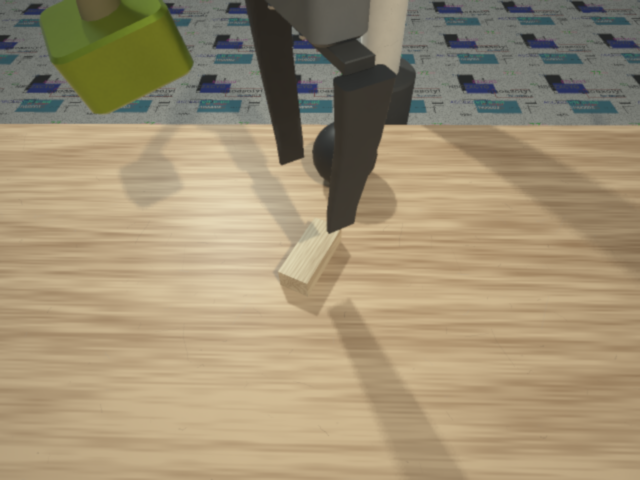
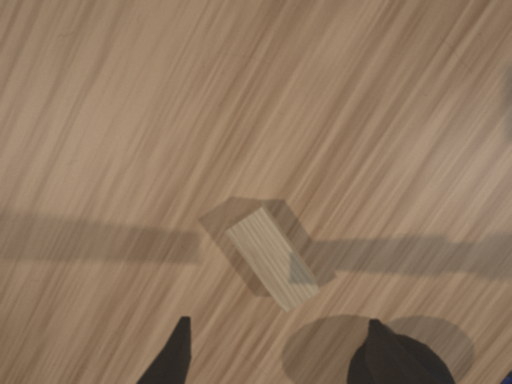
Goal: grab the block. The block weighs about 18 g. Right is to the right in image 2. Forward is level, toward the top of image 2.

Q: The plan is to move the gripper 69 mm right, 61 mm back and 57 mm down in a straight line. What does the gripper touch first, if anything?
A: The ball
